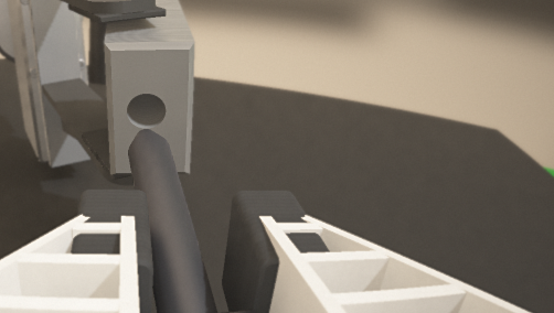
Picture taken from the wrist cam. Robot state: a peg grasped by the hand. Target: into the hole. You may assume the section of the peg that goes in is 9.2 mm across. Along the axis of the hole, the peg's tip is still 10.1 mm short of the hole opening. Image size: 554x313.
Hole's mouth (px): (146, 111)
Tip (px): (145, 137)
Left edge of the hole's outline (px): (126, 112)
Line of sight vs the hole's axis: 26°
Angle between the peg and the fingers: 16°
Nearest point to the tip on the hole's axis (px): (147, 131)
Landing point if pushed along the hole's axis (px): (144, 116)
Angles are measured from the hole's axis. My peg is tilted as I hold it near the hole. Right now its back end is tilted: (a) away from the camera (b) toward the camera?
a
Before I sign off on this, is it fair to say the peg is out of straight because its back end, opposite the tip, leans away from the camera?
Yes
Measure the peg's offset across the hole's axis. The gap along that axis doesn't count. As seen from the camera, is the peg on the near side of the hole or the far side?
far
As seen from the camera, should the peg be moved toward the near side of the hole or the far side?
near
